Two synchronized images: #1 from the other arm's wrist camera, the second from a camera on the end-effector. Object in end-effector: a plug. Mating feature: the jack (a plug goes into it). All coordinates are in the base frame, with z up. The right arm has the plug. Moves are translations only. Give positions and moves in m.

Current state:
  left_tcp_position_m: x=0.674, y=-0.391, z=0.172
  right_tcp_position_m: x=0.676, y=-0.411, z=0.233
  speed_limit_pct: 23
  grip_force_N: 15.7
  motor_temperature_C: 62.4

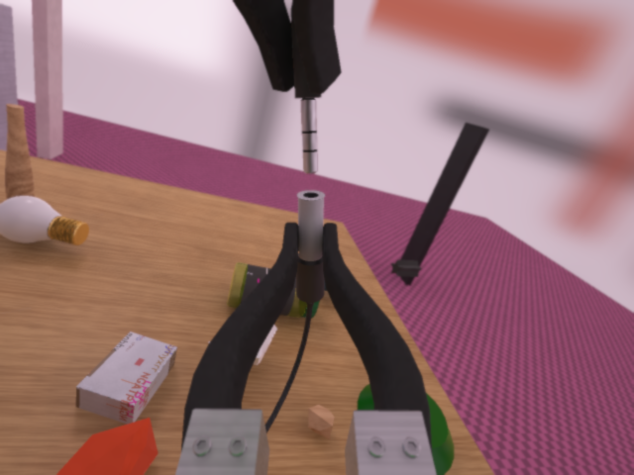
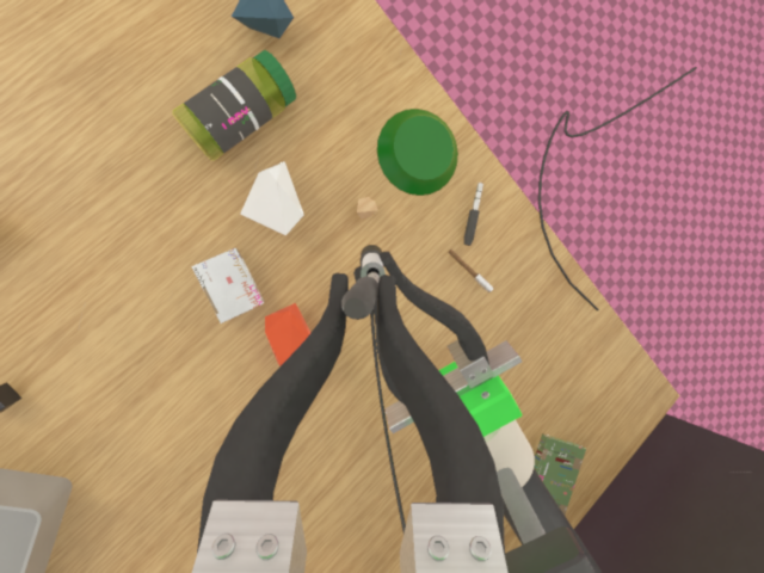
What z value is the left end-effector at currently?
0.172
